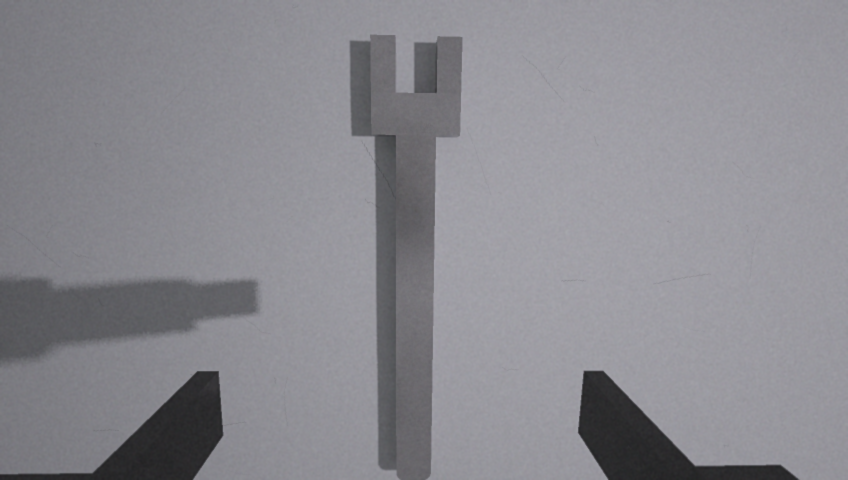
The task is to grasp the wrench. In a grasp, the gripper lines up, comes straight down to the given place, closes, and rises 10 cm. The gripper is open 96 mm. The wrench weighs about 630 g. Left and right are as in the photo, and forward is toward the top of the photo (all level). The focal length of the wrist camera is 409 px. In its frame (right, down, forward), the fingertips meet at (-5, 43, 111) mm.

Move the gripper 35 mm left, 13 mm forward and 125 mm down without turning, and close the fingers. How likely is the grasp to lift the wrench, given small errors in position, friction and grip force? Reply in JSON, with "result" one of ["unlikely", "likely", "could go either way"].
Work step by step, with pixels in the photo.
Open fingertips: (257, 254) and (429, 256)
Their height above the table: 10 mm
Way in: a finger hits the wrench at (431, 270).
Answer: {"result": "unlikely"}
